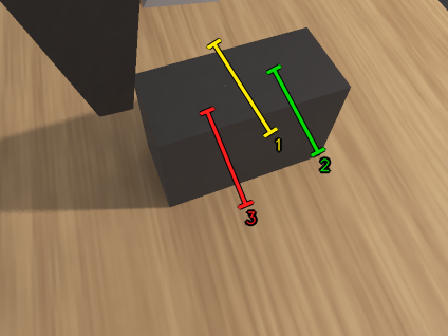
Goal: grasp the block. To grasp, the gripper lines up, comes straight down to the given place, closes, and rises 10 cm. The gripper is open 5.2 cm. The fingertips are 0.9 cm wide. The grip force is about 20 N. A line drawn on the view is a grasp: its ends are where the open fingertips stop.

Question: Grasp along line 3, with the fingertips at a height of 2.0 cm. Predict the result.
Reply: A finger hits the block on the way in.
